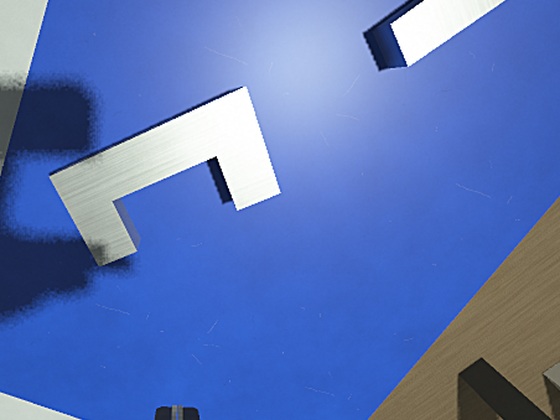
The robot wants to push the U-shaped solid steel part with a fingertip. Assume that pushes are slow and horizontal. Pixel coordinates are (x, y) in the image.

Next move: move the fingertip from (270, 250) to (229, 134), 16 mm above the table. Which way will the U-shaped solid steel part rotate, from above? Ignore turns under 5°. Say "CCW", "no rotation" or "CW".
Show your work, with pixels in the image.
In the image, it goes mostly up.
The center of mass is at (162, 171).
The push's line passes right of the center of mass.
Pushing up, right of the center of mass, turns it counterclockwise.
Answer: CCW
